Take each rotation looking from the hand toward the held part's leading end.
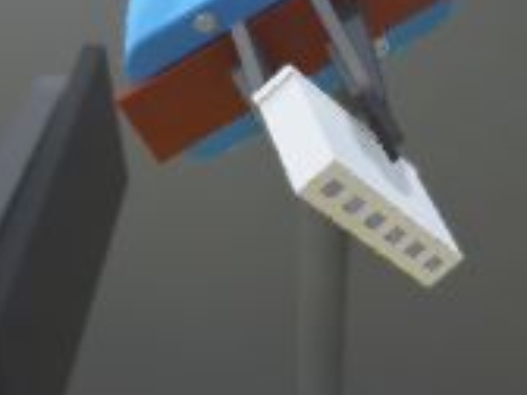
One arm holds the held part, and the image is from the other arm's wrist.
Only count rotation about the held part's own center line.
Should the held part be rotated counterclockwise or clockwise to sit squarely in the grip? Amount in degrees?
counterclockwise, 14°
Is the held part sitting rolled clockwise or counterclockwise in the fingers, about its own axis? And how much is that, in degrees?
clockwise, 14°
